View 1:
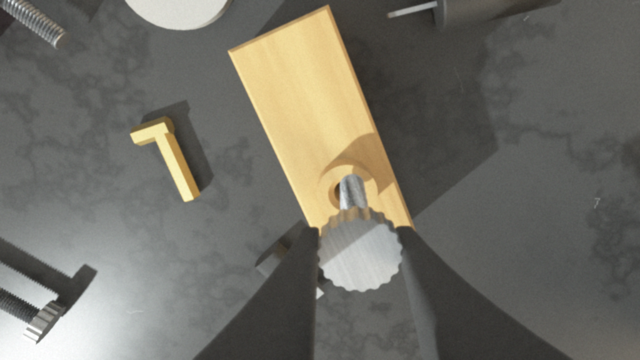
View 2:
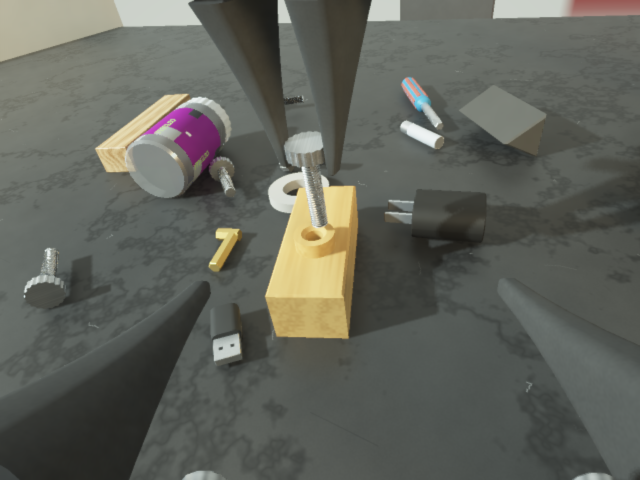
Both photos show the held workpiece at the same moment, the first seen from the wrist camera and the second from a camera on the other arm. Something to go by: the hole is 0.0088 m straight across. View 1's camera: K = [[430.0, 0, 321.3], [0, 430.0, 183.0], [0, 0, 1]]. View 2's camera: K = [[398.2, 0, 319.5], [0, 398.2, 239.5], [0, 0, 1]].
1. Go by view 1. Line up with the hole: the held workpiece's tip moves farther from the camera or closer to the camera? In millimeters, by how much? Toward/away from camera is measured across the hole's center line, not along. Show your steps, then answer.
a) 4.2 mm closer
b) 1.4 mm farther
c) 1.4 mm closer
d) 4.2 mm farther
View 1: tip at (351, 184), hole at (347, 194)
View 2: tip at (319, 223), hole at (313, 232)
Let g be the gap along the axis, d the offset away from view 1's camera, and s the offset to the right in view 1
s ≈ 1.7 mm
In view 1 it looks -2.9 mm out along the axis: 0.35 g + 0.94 d - 0.02 s = -2.9
In view 2 it looks 4.1 mm out along the axis: 0.8 g - 0.51 d - 0.31 s = 4.1
Solving: g = 3.1 mm, d = -4.2 mm
So: d
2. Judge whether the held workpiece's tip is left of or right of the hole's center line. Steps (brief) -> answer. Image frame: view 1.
Tip at (351, 184), hole at (347, 194)
Gap along the axis ≈ 3.1 mm
Pushed straight in, it lands at (351, 181)
Its miss has a component of 5.3 px right
Scale that way ≈ 3.07 px/mm
Offset = 5.3 / 3.07 = 1.7 mm
So: right
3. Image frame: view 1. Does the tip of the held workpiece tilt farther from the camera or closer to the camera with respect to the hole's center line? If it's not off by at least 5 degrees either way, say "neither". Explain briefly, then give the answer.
If it were straight, the held workpiece would be seen about 19° from end-on
It's seen about 22° from end-on
Its back end leans 22 - 19 = 3° farther from the camera, so its tip points closer to the camera
So: neither
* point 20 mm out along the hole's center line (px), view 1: (348, 218)
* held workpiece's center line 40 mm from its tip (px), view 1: (359, 249)
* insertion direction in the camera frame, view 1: [0.04, -0.33, 0.94]
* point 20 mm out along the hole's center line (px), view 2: (308, 197)
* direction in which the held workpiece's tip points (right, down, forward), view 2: [0.13, 0.75, 0.65]
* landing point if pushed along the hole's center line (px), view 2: (320, 228)
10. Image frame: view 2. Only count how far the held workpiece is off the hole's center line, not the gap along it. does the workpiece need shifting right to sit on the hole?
no
